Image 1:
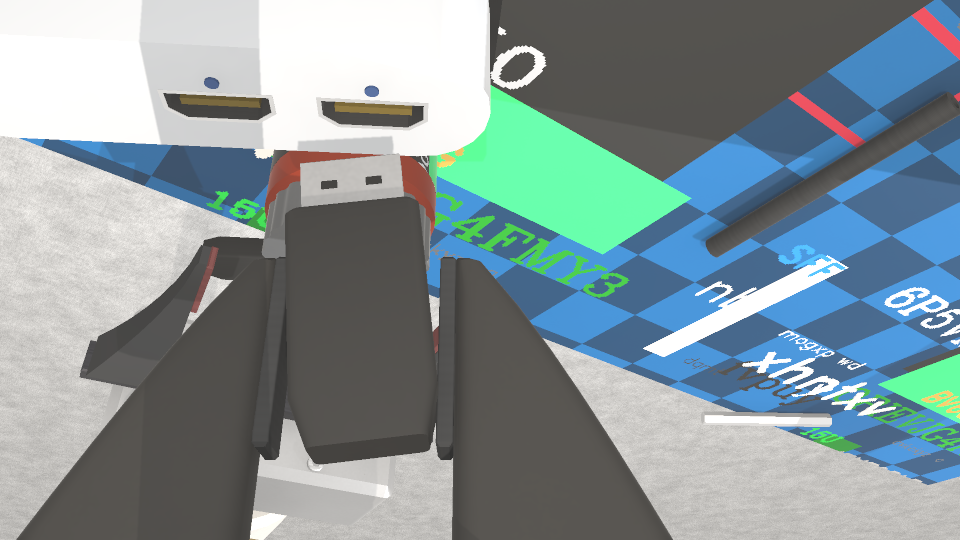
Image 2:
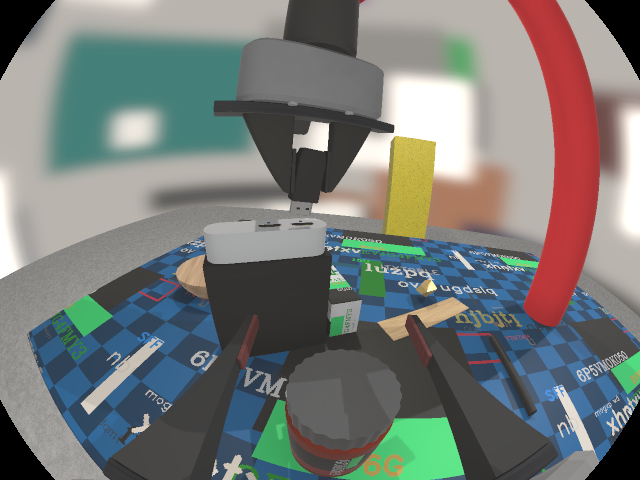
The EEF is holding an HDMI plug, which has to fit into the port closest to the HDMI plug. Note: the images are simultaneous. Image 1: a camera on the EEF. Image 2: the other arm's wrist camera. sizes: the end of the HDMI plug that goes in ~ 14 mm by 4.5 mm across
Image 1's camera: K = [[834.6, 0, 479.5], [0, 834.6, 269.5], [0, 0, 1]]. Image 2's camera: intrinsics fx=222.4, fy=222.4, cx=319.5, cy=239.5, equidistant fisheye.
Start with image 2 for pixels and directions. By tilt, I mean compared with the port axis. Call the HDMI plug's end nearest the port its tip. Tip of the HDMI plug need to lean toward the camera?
No
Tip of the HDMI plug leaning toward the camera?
Yes
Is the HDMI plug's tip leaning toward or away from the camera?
It's leaning toward the camera.
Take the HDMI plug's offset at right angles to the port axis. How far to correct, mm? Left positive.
-2 mm
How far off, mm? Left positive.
2 mm
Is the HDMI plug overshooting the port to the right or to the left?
left
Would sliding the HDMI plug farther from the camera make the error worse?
No
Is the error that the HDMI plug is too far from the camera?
No
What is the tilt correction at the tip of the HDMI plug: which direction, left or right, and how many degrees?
Right, 7°
